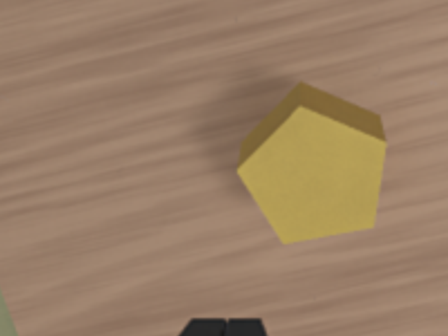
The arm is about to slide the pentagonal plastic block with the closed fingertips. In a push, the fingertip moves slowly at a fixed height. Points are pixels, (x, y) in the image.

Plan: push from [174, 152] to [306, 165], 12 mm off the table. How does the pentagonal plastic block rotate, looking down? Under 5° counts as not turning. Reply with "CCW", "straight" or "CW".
straight
